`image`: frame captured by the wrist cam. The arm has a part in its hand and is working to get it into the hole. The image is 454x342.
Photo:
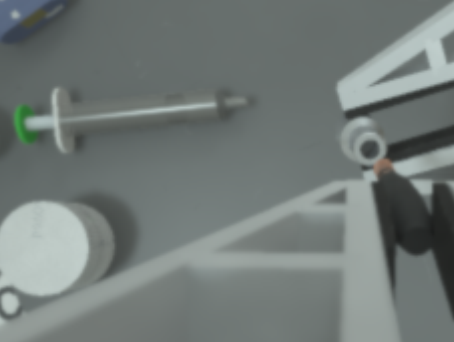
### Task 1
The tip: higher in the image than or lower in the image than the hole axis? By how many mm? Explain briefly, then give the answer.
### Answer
Tip at [383, 168], hole at [370, 149]
Gap along the axis ≈ 17.7 mm
Pushed straight in, it lands at [369, 149]
Its miss has a component of 0.4 px down in the image
Scale that way ≈ 4.79 px/mm
Offset = 0.4 / 4.79 = 0.1 mm
=> Lower, 0.1 mm
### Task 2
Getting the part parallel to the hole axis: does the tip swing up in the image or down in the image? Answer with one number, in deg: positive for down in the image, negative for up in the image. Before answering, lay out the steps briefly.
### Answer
Tip at [383, 168]
30 mm back along its center line: [414, 233]
If it were straight, that would be at [416, 213]
The difference has a component of 21.1 px down in the image
At about 6.75 px/mm, that's 21.1 / 6.75 = 3.1 mm
Its back end leans asin(3.1 / 30) = 6° that way, so its tip points up in the image
=> +6
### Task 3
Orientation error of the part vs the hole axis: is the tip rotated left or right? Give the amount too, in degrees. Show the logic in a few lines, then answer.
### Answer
Tip at [383, 168]
30 mm back along its center line: [414, 233]
If it were straight, that would be at [416, 213]
The difference has a component of 2.3 px left
At about 6.91 px/mm, that's 2.3 / 6.91 = 0.3 mm
Its back end leans asin(0.3 / 30) = 1° that way, so its tip points right
=> Right, 1°
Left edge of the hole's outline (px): [359, 149]
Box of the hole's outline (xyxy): [360, 139, 380, 159]
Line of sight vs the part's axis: 20°
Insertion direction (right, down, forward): [-0.13, -0.26, 0.96]
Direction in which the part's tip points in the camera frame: [-0.12, -0.36, 0.93]
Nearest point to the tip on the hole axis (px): [383, 167]
